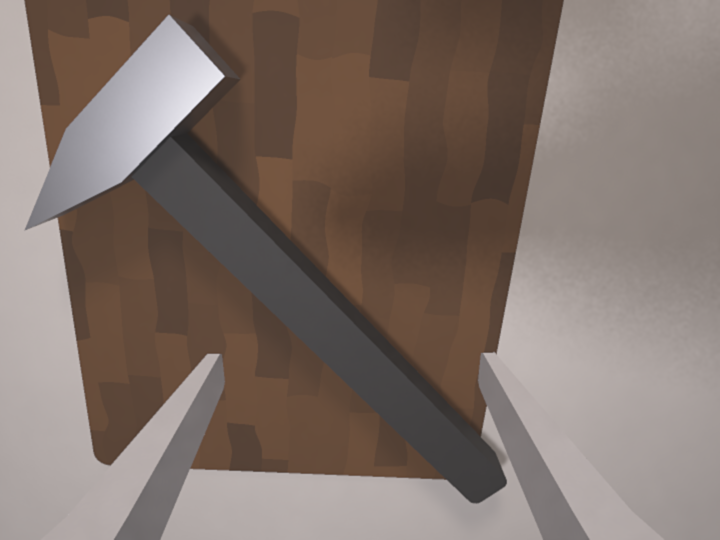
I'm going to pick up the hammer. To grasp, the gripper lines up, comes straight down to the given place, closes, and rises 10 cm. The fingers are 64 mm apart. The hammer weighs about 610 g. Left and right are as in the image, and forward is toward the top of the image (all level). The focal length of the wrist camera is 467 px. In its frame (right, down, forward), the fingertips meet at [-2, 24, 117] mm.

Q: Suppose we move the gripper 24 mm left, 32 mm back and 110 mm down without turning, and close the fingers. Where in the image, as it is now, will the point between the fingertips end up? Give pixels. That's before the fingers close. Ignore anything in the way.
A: [304, 304]

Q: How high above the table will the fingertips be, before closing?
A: 13 mm

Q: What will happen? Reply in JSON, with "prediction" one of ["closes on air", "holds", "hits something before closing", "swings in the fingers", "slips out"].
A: {"prediction": "swings in the fingers"}

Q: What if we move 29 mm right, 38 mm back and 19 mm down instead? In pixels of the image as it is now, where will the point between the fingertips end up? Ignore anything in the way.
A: [443, 438]

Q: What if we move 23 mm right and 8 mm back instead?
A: [442, 392]
